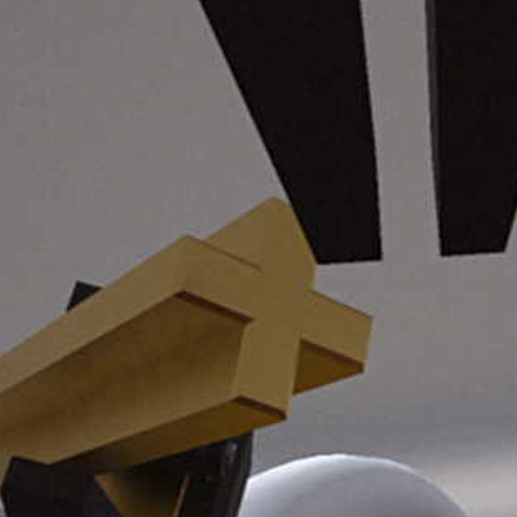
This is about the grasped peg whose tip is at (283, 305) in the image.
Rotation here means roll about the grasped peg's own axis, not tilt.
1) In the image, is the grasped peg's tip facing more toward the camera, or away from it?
Toward
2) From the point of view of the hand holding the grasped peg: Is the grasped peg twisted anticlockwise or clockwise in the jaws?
Clockwise
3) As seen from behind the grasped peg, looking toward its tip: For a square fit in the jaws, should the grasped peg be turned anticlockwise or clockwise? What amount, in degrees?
Anticlockwise, 5°
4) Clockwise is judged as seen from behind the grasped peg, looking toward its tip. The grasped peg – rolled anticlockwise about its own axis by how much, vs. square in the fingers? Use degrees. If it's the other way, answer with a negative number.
-5
